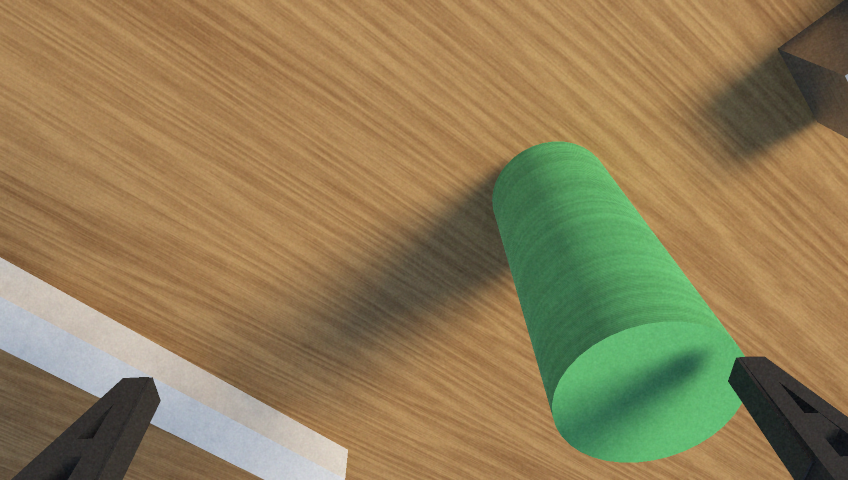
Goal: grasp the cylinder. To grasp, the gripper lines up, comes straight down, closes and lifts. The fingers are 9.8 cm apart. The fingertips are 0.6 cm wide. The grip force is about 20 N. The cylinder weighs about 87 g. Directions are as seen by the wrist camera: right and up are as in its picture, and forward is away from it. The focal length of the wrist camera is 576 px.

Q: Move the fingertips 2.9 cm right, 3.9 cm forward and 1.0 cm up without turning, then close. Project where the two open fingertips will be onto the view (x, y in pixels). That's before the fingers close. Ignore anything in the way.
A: (354, 306) and (765, 293)

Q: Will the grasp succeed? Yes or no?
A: Yes

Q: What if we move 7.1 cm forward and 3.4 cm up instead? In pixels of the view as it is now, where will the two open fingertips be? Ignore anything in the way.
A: (269, 208) and (603, 199)

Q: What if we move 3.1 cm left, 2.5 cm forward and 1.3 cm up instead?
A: (65, 298) and (523, 283)
